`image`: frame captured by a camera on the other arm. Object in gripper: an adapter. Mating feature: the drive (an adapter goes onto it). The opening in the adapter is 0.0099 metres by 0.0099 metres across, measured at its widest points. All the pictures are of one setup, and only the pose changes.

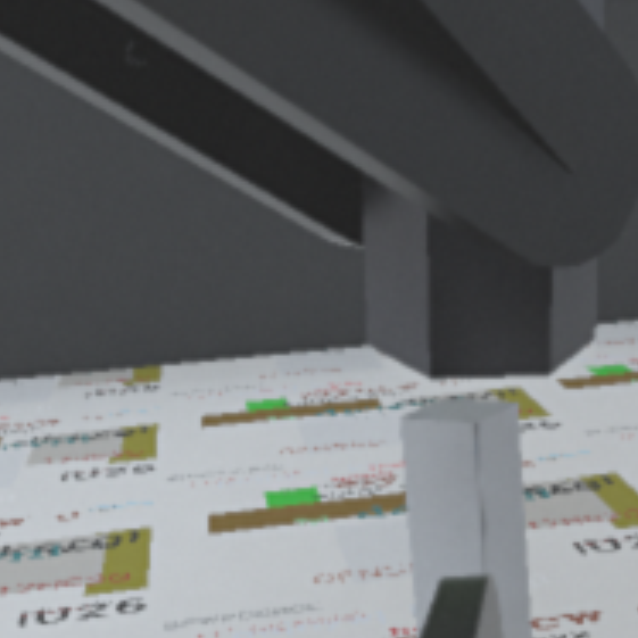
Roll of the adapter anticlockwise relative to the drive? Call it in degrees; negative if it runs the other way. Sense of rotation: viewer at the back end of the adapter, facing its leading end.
3

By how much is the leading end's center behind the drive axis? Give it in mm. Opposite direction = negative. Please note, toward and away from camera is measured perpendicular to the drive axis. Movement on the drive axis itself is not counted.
-8.3

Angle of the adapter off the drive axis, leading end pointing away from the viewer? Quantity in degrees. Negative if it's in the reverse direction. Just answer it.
9

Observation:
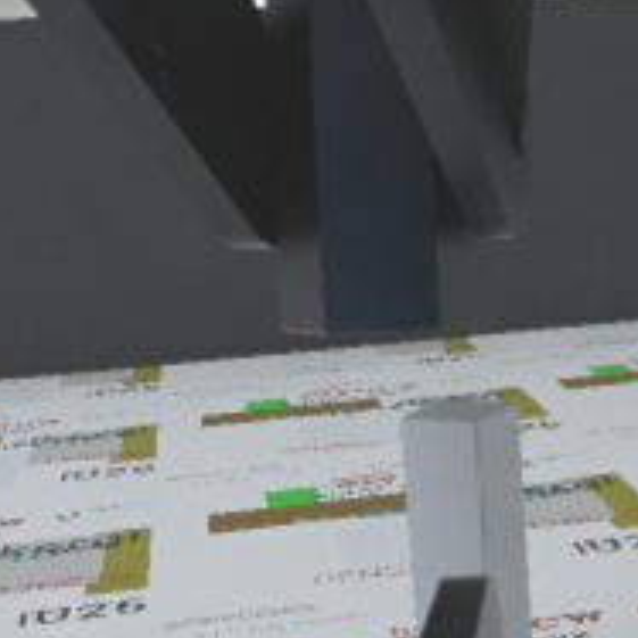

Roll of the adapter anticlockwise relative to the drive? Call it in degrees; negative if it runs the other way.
-2

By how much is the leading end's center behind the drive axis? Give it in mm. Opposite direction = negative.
1.1

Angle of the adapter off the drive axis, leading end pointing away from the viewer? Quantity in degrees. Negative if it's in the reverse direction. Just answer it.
-6

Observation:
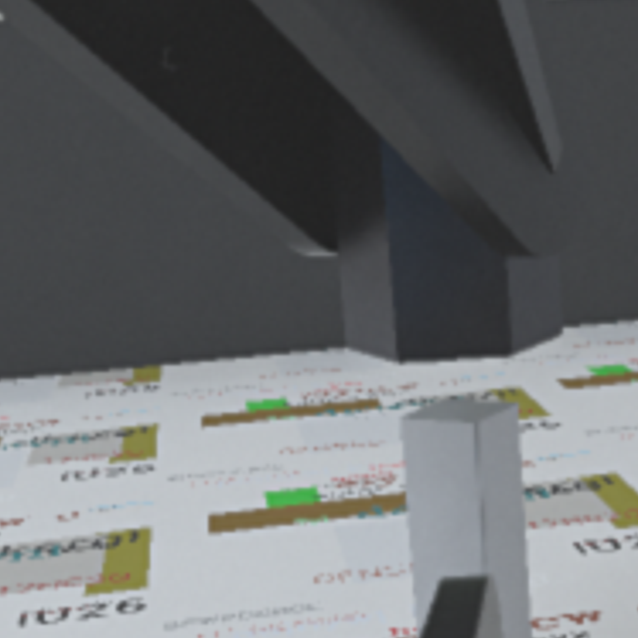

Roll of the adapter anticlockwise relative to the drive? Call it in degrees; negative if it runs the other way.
0

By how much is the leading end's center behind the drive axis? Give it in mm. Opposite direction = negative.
0.0

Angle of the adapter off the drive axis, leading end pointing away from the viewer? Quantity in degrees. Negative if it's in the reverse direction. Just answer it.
0
